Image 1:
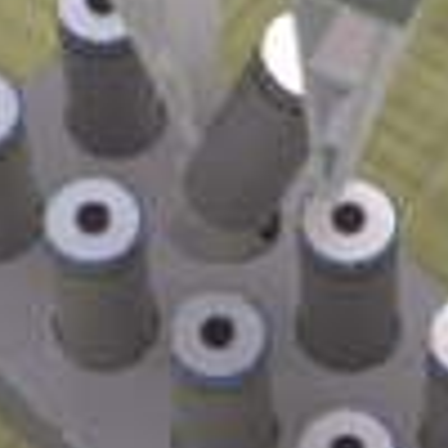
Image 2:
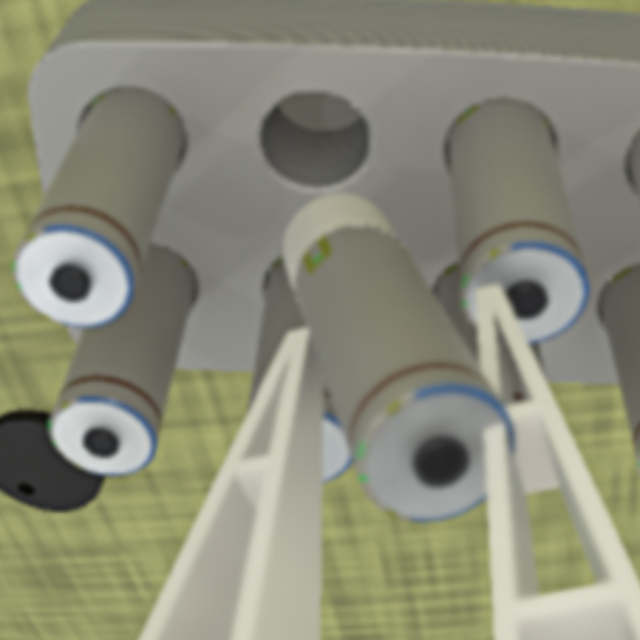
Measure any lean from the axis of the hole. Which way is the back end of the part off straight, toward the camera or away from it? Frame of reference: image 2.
Toward the camera, by 14°.
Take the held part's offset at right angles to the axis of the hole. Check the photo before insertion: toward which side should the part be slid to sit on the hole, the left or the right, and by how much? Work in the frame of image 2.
The left, 4.4 mm
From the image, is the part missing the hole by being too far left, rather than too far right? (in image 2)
No
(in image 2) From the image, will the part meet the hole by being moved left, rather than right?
Yes
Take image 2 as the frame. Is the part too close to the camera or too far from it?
Too far
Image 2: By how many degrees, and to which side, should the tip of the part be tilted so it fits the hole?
11° to the right
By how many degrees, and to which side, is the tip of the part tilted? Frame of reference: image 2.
11° to the left
